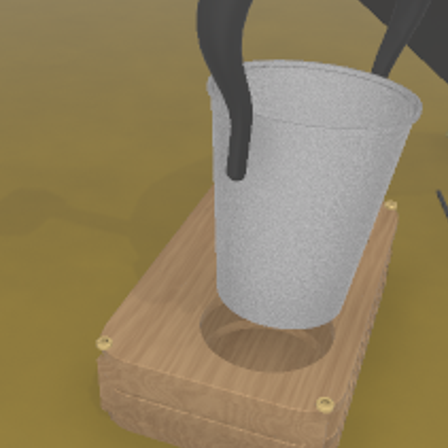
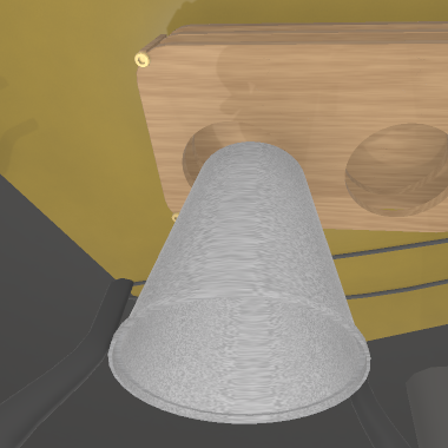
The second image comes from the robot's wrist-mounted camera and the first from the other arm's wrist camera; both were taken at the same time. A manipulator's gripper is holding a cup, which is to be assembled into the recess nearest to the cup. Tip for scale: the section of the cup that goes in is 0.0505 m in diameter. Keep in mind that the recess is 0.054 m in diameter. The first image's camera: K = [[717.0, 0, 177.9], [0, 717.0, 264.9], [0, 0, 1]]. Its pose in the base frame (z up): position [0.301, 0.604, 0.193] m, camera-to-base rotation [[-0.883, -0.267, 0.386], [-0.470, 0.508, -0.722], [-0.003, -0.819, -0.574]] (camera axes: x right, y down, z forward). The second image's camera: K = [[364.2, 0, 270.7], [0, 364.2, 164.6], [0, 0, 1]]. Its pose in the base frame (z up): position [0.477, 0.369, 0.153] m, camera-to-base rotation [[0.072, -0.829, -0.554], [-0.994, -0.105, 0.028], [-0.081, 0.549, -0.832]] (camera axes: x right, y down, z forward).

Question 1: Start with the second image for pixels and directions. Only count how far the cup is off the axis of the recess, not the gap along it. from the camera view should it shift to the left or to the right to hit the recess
to the left
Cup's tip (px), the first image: (279, 291)
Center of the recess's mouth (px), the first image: (266, 325)
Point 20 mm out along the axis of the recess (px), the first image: (270, 286)
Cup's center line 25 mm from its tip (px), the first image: (288, 237)
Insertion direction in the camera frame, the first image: [0.00, 0.82, 0.57]
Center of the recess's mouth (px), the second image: (236, 170)
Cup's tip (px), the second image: (252, 187)
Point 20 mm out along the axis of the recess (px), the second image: (228, 195)
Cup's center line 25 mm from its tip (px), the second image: (249, 225)
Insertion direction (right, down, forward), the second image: [0.08, -0.55, 0.83]
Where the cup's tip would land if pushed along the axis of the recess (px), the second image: (255, 173)
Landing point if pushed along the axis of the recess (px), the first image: (277, 313)

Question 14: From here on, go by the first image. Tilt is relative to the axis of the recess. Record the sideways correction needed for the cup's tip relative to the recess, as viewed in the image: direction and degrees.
Right, 3°

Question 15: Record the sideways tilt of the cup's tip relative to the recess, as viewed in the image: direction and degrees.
Left, 3°
